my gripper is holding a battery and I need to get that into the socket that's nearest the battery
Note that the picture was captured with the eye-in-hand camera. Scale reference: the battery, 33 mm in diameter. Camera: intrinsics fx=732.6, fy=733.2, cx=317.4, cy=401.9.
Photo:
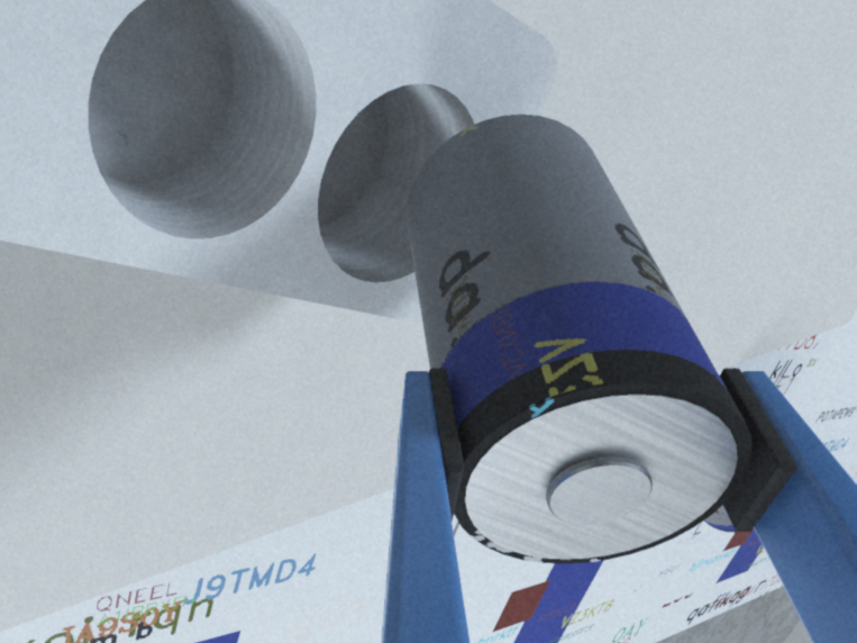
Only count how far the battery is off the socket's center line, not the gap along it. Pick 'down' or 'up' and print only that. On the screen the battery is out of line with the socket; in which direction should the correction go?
down
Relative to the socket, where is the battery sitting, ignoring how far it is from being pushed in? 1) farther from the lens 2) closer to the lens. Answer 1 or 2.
1
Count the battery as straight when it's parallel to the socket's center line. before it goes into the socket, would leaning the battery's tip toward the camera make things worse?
no
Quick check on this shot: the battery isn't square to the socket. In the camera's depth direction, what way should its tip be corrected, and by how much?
Toward the camera, 23°
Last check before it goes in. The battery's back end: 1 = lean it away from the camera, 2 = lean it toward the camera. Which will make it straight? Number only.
1
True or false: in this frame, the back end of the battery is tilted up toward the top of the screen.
False
